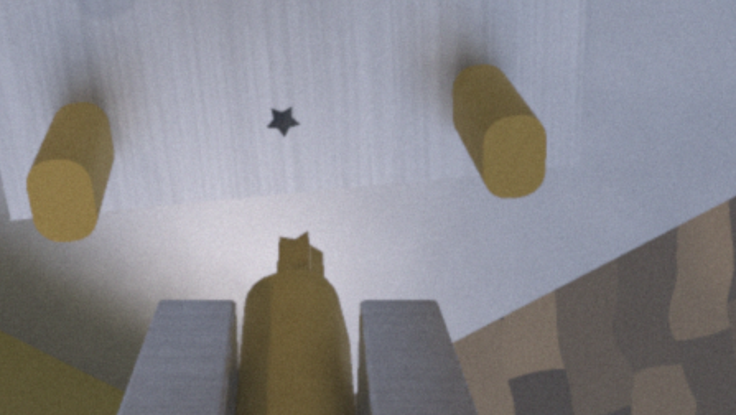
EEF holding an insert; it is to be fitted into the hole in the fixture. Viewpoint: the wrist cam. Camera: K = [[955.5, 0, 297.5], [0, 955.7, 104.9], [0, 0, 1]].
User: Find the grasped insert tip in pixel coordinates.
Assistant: (298, 249)
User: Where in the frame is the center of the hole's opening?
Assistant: (283, 120)
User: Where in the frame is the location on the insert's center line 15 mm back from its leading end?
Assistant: (298, 329)
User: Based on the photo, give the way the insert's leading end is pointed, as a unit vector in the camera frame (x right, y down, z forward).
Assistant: [0.00, -0.40, 0.92]
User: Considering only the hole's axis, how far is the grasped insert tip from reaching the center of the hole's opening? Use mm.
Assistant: 54.4 mm
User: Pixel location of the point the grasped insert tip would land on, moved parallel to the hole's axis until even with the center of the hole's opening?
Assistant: (278, 81)
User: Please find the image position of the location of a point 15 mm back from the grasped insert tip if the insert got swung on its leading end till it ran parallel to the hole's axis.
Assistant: (307, 327)
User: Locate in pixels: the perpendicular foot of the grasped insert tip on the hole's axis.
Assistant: (304, 302)
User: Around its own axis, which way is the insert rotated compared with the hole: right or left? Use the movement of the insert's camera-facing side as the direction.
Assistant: Left
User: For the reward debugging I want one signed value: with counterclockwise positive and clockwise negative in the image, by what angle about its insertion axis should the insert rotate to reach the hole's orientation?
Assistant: -9°
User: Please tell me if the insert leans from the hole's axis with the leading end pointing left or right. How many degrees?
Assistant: 4° right
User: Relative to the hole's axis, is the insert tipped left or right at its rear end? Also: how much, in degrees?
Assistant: 4° left
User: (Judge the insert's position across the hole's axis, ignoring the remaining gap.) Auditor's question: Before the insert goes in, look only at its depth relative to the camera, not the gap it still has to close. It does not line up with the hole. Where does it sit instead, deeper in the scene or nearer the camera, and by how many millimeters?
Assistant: Nearer the camera, 7.3 mm
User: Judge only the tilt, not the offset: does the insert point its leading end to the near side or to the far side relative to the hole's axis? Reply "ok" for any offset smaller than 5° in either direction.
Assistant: ok
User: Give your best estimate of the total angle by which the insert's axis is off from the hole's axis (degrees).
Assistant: 4
